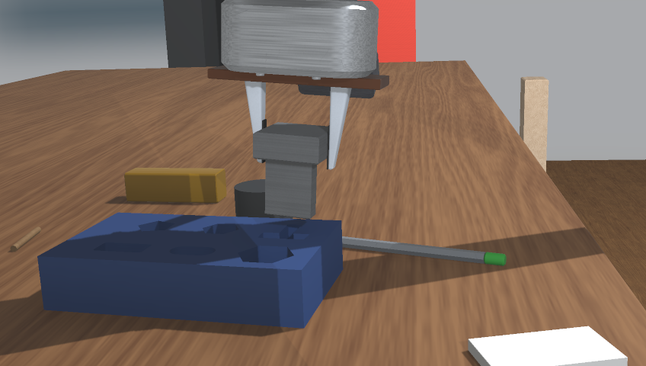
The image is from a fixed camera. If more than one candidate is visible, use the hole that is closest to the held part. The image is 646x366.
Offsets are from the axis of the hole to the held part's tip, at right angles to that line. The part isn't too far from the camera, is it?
Yes, it is.

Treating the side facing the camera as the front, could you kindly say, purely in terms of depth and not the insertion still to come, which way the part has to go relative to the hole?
Toward the front

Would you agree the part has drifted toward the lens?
No

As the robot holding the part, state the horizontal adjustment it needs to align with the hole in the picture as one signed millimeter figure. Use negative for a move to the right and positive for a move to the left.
+4.9 mm

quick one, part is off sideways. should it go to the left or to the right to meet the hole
to the left

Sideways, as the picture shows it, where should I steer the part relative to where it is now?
Further left

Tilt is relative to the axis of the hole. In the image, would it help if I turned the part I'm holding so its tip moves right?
Yes
